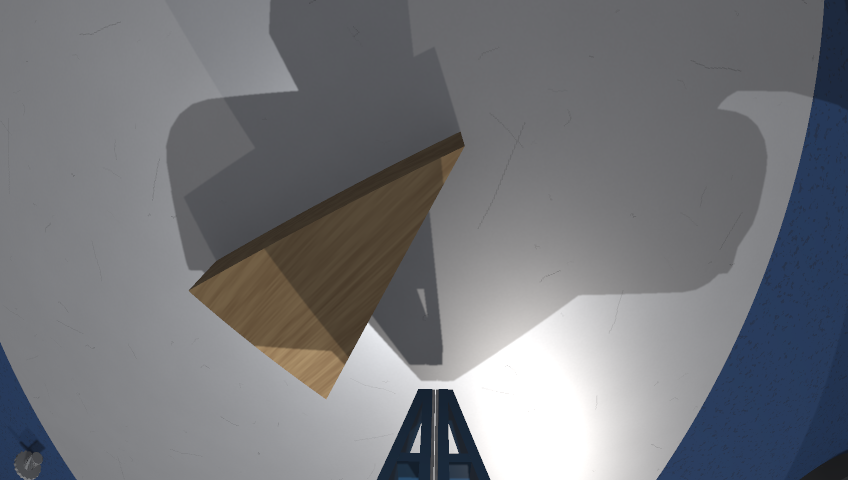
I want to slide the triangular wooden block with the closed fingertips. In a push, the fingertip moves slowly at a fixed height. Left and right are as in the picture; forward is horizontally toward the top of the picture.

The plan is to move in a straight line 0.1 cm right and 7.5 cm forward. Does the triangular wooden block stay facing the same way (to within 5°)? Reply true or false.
false
